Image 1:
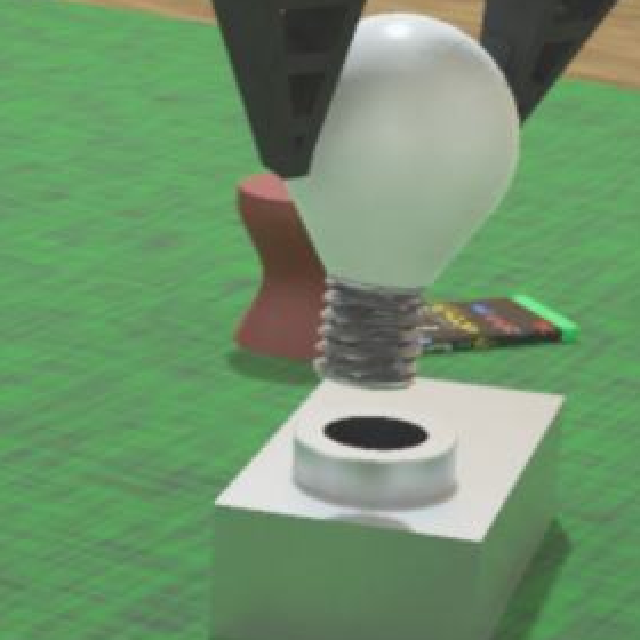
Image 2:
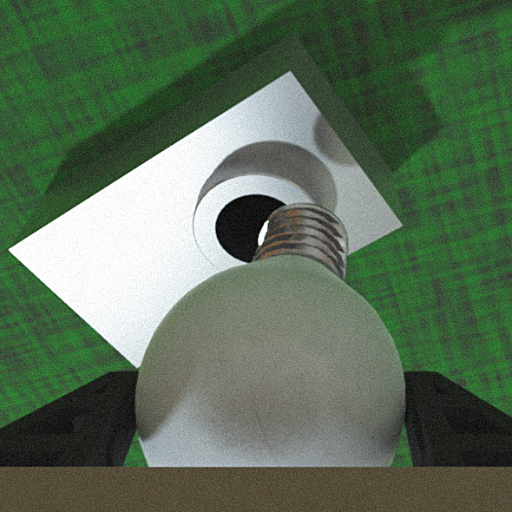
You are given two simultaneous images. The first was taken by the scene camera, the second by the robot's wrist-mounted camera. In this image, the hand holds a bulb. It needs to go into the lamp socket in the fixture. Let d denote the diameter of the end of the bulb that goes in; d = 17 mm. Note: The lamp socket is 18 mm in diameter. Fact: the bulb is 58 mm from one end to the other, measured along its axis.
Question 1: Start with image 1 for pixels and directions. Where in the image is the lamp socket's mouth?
x=375, y=432
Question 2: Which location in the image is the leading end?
x=364, y=378
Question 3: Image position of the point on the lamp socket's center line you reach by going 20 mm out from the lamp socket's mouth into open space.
x=382, y=318
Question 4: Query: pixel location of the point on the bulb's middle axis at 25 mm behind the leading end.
x=385, y=225
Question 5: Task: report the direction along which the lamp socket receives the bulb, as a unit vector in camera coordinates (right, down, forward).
[-0.05, 0.93, 0.35]
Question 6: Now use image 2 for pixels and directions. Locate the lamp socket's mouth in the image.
x=257, y=230
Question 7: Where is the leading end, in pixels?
x=305, y=237
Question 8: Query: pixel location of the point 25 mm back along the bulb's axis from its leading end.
x=286, y=327
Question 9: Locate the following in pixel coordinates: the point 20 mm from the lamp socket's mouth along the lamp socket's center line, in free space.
x=250, y=290
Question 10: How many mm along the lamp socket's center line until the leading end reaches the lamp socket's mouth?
13.5 mm
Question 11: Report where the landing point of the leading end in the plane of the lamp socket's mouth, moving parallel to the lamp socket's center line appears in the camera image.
x=306, y=200
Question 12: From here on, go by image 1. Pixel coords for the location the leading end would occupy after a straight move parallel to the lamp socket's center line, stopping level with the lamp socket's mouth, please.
x=359, y=457
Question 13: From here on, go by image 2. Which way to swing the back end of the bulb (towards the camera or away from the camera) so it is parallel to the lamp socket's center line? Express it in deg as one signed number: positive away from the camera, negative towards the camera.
-1
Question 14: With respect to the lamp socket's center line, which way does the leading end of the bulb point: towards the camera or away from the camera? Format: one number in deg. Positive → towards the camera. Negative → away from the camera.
1
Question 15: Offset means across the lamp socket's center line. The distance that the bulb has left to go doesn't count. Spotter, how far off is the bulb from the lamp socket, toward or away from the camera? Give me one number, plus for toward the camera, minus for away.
+8.3 mm
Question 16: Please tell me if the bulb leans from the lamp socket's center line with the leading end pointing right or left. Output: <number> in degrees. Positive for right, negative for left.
6
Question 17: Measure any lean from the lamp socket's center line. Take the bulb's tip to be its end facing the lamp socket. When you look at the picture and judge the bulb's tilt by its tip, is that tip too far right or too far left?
The tip is too far right.
